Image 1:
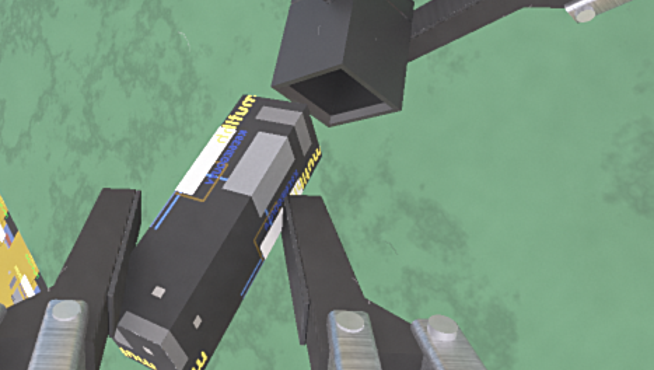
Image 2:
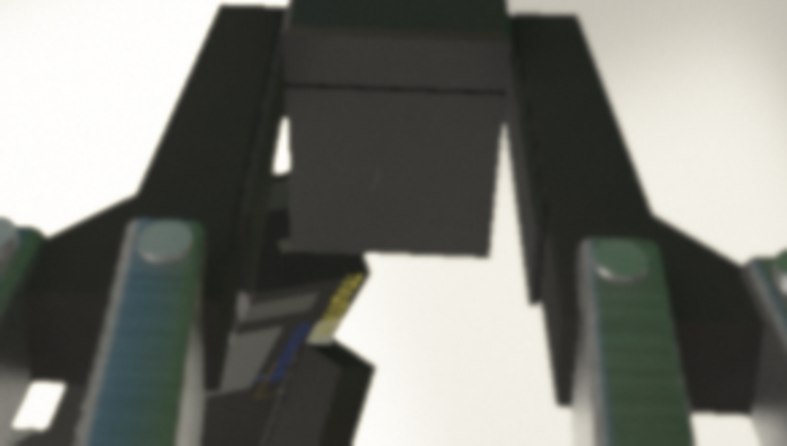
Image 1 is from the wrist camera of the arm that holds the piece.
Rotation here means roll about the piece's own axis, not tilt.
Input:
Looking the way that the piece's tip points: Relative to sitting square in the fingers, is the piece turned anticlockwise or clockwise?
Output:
Anticlockwise
